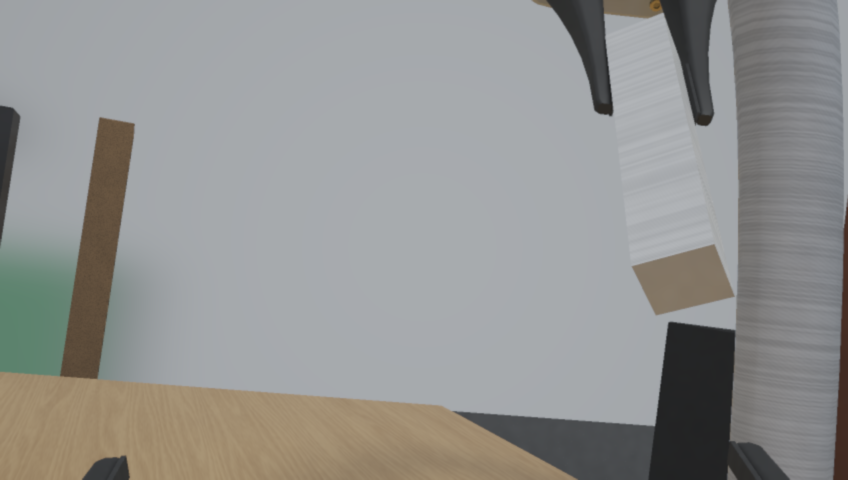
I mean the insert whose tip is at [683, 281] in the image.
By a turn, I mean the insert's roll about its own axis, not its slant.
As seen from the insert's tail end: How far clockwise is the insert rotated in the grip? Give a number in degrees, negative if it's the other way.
32

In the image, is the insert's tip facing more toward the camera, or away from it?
toward

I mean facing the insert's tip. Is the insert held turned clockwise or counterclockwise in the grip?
counterclockwise
